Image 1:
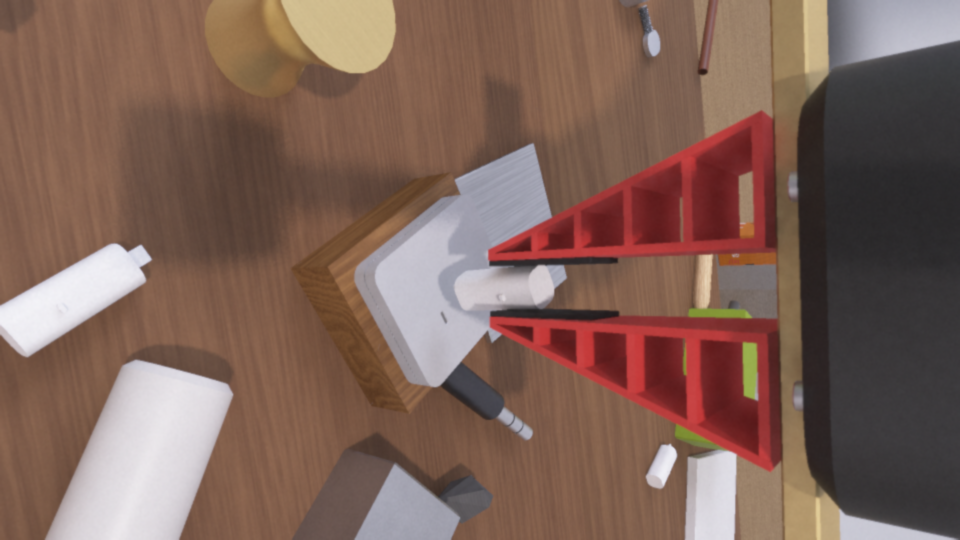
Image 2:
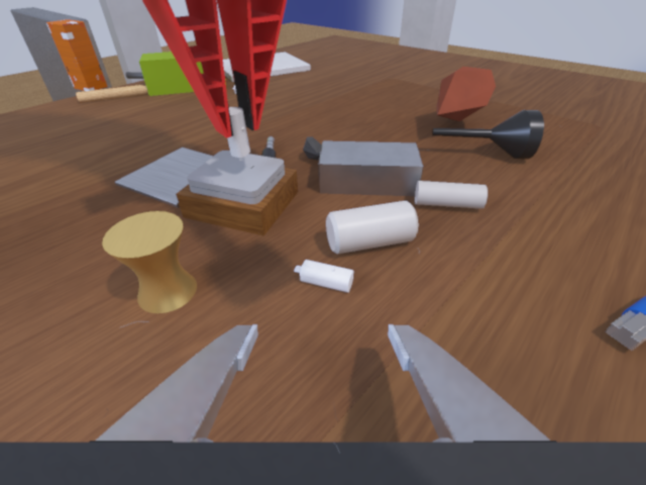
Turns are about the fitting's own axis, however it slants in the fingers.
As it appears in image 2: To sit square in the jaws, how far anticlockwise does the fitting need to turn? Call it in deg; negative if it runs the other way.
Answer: -27
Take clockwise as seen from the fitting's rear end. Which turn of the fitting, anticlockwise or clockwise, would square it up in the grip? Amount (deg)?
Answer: 27 degrees clockwise
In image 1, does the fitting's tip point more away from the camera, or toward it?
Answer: Away
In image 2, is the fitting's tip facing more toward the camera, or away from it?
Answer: Away
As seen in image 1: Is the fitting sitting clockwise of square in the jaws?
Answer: No
